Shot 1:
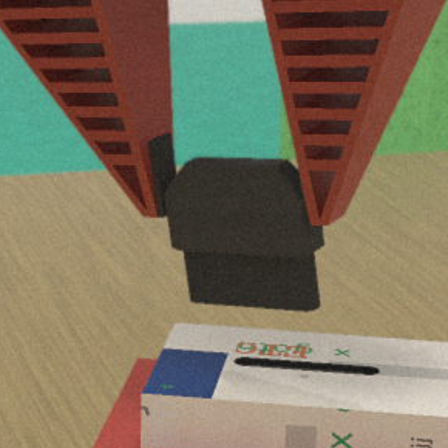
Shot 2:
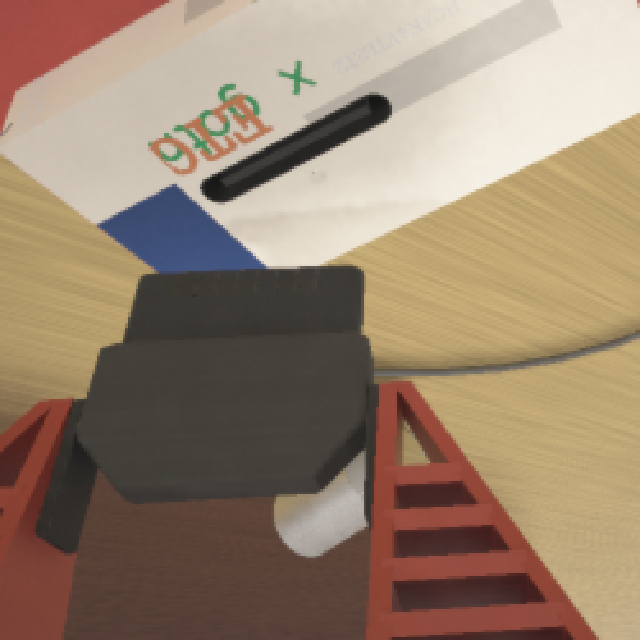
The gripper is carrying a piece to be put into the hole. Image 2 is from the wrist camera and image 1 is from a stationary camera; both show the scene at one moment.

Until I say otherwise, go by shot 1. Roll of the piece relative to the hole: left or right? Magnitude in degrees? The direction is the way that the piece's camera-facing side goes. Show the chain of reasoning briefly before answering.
Across its leading end, its midline runs from (193, 299) to (318, 308)
Matched to the hole, that would run from (183, 309) to (326, 298)
So it's rolled about 24° left
So: Left, 24°
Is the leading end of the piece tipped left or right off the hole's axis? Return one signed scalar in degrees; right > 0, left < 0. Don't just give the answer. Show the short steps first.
Leading end at (254, 303)
20 mm back along its center line: (241, 205)
If it were straight, that would be at (257, 205)
The difference has a component of 16.2 px left
At about 5.24 px/mm, that's 16.2 / 5.24 = 3.1 mm
Its back end leans asin(3.1 / 20) = 9° that way, so its leading end points right
So: 9
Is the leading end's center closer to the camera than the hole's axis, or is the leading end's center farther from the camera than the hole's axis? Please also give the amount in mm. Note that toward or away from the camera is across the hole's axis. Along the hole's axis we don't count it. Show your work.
Shot 1: leading end at (254, 303), hole at (306, 366)
Shot 2: leading end at (253, 278), hole at (294, 150)
Let g be the gap along the axis, d the offset away from shot 1's camera, and s the offset to the right in shot 1
s ≈ -10.8 mm
In shot 1 it looks 11.6 mm out along the axis: 0.93 g + 0.37 d + 0.01 s = 11.6
In shot 2 it looks 16.3 mm out along the axis: 0.61 g - 0.63 d - 0.48 s = 16.3
Solving: g = 14.2 mm, d = -3.9 mm
So: Closer, 3.9 mm
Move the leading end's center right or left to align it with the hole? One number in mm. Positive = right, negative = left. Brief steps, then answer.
Leading end at (254, 303), hole at (306, 366)
Gap along the axis ≈ 14.1 mm
Pushed straight in, it lands at (252, 371)
Its miss has a component of 54.2 px left
Scale that way ≈ 5.04 px/mm
Offset = 54.2 / 5.04 = 10.8 mm
So: 10.8
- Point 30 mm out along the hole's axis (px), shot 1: (313, 222)
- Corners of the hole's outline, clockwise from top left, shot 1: (236, 356), (379, 366), (377, 376), (233, 365)
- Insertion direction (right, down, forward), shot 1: [-0.03, 0.94, 0.34]
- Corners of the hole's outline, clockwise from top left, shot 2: (193, 184), (378, 88), (397, 116), (218, 207)
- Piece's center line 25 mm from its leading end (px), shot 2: (225, 457)
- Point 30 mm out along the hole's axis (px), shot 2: (305, 322)
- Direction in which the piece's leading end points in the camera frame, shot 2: [-0.06, -0.81, 0.58]
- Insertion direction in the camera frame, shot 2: [-0.20, -0.76, 0.62]
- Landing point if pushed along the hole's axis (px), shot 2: (253, 206)
